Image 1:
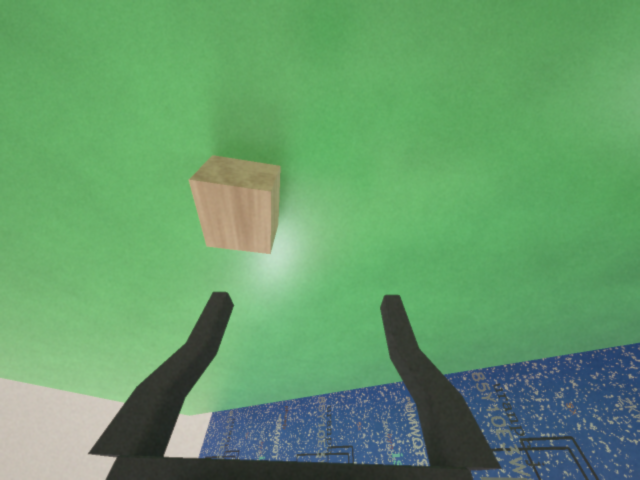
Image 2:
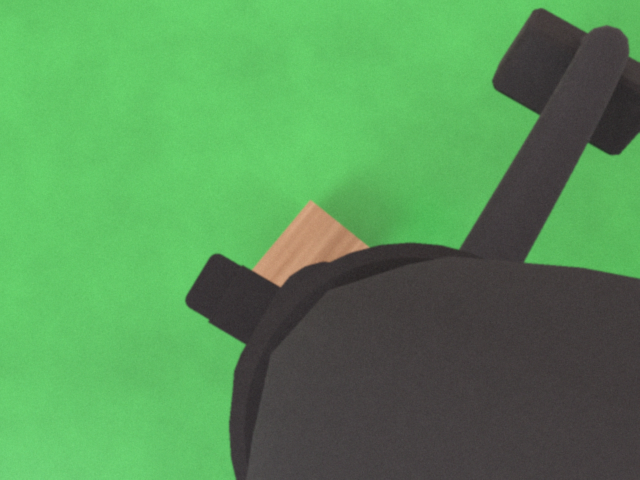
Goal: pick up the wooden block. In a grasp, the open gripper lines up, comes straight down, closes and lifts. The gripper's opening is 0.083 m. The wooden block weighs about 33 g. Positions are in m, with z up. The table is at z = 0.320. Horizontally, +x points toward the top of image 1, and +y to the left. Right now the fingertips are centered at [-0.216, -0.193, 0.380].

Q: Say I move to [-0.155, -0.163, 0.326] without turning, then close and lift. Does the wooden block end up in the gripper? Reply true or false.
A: false

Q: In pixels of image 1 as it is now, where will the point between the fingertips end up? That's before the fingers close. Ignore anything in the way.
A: [254, 151]

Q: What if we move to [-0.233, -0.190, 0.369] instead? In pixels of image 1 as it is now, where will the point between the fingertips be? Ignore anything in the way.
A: [304, 300]

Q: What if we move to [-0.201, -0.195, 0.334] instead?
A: [314, 226]

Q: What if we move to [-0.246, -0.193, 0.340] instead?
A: [311, 277]

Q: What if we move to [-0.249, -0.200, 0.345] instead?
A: [320, 283]
